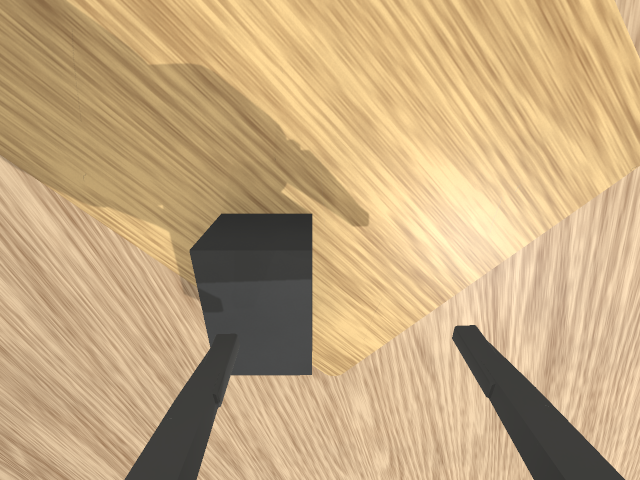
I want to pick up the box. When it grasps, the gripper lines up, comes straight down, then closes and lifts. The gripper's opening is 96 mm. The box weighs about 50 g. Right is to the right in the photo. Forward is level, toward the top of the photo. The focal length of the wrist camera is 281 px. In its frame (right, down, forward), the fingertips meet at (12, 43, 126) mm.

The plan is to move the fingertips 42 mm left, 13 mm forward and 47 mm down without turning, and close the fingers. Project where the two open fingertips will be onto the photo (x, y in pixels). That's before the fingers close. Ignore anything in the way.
(182, 262) and (348, 256)

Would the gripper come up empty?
No.
